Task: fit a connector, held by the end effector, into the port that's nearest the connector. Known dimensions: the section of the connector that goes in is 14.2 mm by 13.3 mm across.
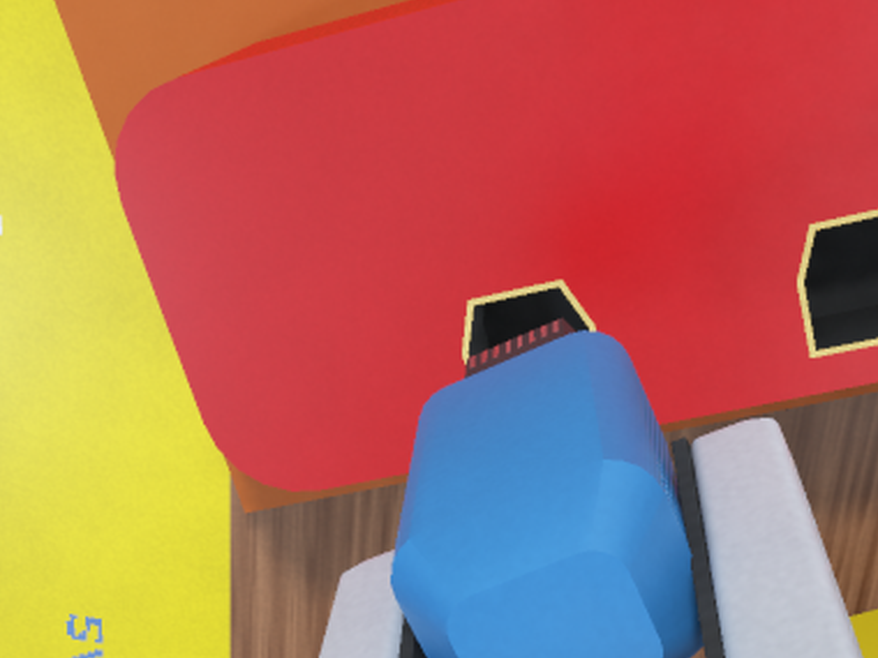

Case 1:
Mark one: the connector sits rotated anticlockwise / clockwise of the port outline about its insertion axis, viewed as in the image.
anticlockwise
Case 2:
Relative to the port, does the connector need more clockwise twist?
Yes.
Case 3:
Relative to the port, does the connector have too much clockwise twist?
No.
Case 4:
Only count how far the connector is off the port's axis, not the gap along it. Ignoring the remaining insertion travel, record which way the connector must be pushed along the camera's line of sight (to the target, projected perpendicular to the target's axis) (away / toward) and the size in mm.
Away, 5.4 mm
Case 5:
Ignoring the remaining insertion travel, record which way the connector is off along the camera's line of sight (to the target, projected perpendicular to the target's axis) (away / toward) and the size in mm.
Toward, 5.4 mm
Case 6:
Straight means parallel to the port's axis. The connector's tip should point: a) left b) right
b
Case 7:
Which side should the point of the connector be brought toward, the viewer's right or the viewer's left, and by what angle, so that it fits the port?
The viewer's right, 6.2°
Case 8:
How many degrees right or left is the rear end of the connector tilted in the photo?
6.2° right.
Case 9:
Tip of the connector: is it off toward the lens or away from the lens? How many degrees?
Away from the lens, 4.0°
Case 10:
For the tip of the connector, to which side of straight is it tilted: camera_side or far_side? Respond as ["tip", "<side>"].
["tip", "far_side"]
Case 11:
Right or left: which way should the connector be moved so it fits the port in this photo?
left
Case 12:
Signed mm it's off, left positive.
-2.6 mm
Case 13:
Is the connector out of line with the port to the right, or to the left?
right
